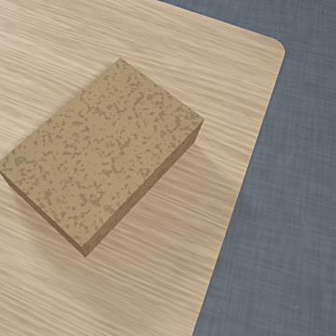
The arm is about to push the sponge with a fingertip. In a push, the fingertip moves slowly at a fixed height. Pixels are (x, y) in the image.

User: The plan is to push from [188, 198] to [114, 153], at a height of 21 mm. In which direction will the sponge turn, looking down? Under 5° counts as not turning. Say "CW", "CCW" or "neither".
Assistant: neither
